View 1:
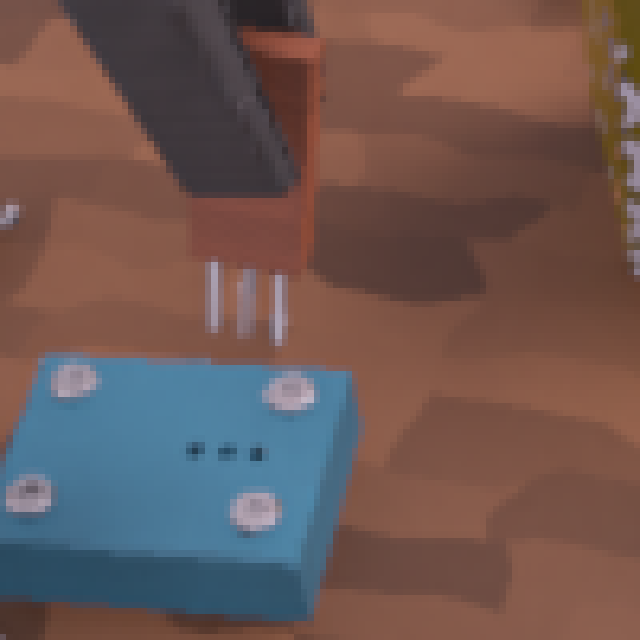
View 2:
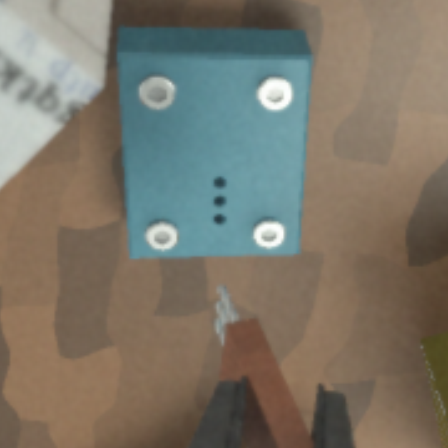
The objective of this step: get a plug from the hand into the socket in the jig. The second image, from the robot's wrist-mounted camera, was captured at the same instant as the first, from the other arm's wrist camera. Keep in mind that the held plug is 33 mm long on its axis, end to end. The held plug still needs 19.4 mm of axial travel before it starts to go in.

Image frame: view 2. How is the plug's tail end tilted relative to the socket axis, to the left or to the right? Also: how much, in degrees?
Right, 13 degrees
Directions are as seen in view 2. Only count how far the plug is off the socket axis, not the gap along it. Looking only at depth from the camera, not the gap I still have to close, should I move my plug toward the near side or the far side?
Toward the near side.
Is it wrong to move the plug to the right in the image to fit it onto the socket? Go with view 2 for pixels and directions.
No
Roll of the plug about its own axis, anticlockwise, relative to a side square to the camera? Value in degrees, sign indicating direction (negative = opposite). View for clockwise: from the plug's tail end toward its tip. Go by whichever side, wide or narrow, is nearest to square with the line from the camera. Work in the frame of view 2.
-20
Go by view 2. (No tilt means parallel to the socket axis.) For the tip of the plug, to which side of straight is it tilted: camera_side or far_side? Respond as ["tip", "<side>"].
["tip", "camera_side"]
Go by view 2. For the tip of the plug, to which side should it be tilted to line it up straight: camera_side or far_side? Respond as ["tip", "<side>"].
["tip", "far_side"]
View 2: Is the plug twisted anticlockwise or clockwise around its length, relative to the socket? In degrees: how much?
Clockwise, 3 degrees
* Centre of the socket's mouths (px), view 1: [225, 451]
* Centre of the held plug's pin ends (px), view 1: [245, 332]
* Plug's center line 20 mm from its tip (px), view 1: [254, 158]
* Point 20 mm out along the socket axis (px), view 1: [193, 318]
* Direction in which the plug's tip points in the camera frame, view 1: [-0.10, 0.81, 0.57]
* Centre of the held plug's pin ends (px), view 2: [219, 304]
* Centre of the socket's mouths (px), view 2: [219, 201]
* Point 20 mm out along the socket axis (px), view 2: [227, 275]
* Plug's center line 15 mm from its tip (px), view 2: [251, 380]
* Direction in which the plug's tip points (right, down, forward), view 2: [-0.38, -0.67, 0.63]
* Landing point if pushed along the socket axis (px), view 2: [213, 231]
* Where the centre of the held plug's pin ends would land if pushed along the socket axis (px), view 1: [274, 461]
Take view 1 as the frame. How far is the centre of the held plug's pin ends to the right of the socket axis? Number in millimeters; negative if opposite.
4.9
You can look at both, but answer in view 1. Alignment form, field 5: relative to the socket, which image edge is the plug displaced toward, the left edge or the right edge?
Right edge
